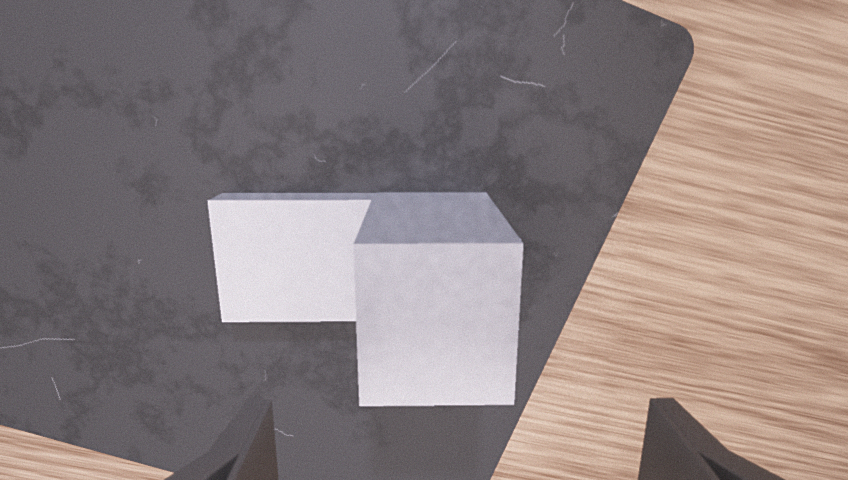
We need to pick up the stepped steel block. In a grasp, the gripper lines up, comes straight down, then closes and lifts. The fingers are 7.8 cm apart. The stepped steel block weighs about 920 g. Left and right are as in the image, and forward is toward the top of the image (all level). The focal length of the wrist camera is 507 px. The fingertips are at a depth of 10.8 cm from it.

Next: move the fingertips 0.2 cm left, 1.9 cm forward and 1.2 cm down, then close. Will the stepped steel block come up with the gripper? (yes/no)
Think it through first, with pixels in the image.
Open fingertips: (275, 336) and (622, 335)
Their height above the table: 6.4 cm
Way in: clear.
Between the pads: nothing. They close 0.4 cm short of it.
Answer: no
